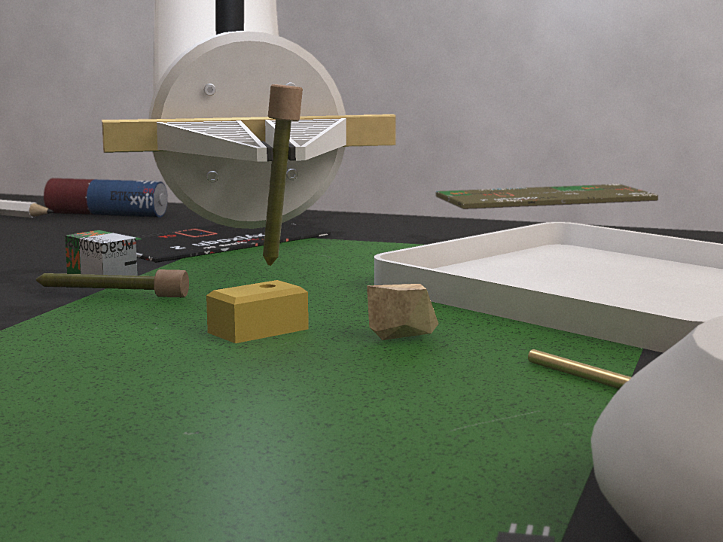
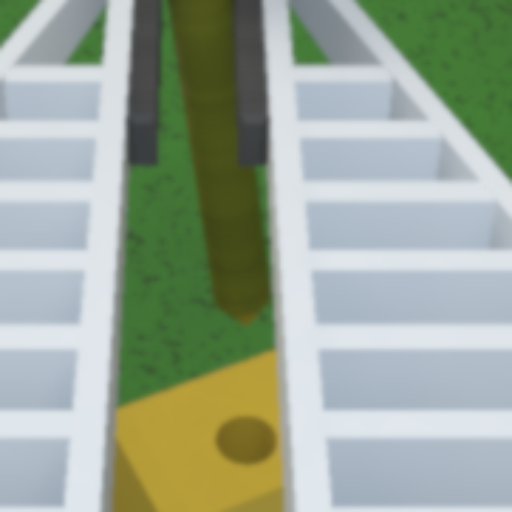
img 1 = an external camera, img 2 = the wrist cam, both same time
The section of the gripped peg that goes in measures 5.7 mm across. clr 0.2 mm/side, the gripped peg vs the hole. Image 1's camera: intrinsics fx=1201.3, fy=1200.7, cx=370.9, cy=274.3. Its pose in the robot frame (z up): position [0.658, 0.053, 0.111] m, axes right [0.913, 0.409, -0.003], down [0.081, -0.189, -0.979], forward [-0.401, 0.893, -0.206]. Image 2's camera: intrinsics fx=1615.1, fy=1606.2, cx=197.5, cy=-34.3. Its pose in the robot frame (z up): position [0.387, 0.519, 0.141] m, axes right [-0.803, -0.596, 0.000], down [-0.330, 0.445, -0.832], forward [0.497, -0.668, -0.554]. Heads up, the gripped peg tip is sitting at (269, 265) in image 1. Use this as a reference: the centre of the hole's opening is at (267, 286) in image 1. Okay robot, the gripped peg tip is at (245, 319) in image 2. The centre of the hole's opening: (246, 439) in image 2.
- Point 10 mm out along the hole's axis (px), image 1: (266, 259)
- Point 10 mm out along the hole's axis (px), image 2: (248, 368)
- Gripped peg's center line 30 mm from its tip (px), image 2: (212, 78)
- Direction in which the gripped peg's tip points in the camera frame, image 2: [0.11, 0.83, 0.55]
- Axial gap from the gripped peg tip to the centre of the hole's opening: 9.2 mm
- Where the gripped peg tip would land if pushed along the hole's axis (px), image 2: (244, 384)
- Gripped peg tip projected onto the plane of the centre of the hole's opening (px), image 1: (270, 290)
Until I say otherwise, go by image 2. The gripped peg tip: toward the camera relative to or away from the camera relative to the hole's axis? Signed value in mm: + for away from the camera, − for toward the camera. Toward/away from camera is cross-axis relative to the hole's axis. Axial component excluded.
+7.0
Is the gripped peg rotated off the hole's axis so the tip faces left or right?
Right
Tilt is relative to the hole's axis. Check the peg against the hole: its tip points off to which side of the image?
Right
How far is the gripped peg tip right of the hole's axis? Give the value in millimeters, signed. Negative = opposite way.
-0.3
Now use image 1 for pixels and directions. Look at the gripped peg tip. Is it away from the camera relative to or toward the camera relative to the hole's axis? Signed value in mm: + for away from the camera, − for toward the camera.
-7.0
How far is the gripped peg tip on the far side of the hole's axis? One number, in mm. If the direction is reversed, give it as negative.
-7.0
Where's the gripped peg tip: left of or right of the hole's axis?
Right
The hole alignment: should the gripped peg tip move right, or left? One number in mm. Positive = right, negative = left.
-1.0
